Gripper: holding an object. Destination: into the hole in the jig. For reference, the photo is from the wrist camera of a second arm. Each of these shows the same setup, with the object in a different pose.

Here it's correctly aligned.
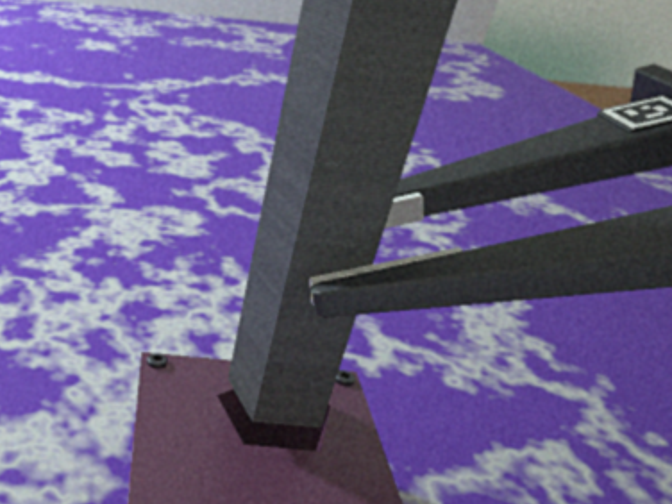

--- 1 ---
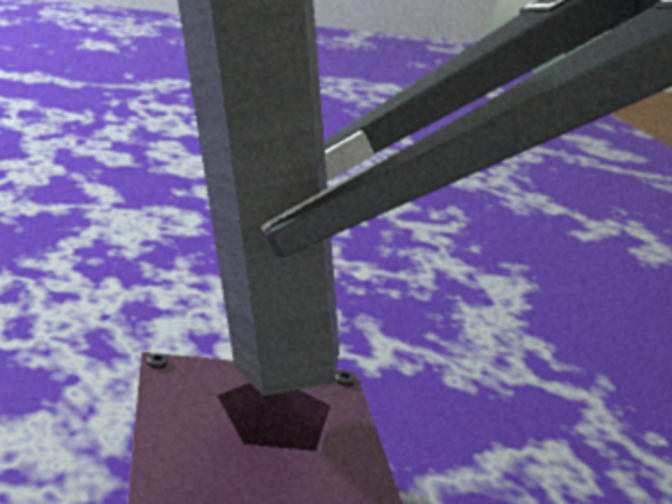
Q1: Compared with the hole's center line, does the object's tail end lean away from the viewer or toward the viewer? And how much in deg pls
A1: 5° away
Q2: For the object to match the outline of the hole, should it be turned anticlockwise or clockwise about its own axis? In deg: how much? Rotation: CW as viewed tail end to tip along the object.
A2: 3° clockwise
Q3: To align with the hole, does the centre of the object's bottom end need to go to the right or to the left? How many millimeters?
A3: 0.5 mm left
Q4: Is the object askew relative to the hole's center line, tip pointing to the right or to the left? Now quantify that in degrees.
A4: 18° right
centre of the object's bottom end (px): [289, 366]
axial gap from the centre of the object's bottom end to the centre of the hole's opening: 17.9 mm

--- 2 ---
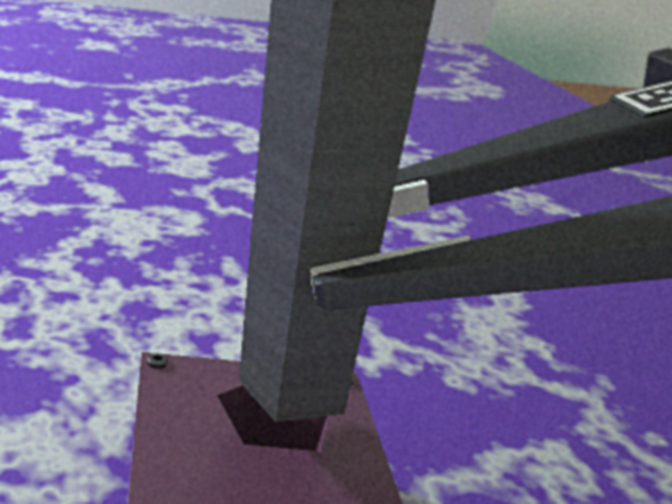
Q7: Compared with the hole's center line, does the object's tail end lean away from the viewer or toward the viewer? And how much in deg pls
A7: 3° toward
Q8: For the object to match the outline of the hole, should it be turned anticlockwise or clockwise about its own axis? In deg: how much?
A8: 10° clockwise
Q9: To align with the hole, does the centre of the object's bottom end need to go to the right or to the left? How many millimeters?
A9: 3.5 mm left
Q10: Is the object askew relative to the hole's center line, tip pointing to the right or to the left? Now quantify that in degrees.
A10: 5° right
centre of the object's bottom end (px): [295, 386]
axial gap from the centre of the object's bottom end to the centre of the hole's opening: 13.3 mm
